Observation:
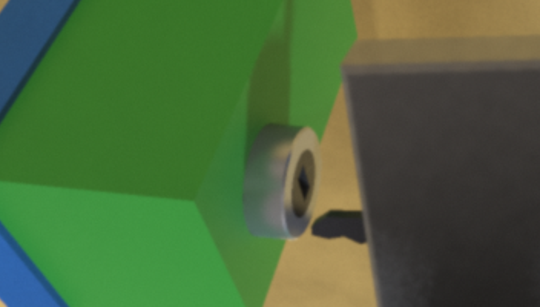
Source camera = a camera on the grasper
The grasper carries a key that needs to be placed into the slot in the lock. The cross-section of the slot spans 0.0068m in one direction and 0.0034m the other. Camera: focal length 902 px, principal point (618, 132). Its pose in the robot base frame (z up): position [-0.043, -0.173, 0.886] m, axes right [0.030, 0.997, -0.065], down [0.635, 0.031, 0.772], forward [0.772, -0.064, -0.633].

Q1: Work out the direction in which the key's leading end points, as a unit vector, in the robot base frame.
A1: [-0.05, -1.00, 0.04]
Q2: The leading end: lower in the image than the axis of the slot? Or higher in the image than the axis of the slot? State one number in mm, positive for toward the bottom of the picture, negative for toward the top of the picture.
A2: 7.6
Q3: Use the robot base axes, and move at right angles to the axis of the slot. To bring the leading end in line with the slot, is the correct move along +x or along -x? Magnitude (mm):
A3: 11.4 mm -x
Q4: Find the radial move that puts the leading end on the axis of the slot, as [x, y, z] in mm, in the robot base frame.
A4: [-11.4, 1.3, -1.6]
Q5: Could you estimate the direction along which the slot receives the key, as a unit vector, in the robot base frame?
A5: [-0.12, -0.99, 0.00]
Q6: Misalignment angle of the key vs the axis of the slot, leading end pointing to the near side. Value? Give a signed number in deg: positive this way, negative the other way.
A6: -2
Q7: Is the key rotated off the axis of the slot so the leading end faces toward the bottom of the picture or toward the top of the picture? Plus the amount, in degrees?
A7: 4° down
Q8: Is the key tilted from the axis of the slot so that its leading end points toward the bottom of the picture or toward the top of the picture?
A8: Down
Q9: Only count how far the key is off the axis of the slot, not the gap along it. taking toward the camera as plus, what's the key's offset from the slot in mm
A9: -8.8 mm
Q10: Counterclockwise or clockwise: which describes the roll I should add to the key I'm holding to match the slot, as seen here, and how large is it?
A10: Counterclockwise, 26°.
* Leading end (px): (313, 227)
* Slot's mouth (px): (303, 183)
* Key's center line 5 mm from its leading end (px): (340, 228)
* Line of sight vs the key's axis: 72°
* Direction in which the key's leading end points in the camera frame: [-1.00, -0.03, 0.00]
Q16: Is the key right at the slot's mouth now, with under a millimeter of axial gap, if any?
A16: Yes
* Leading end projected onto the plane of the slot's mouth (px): (312, 227)
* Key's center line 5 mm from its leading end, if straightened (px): (340, 229)
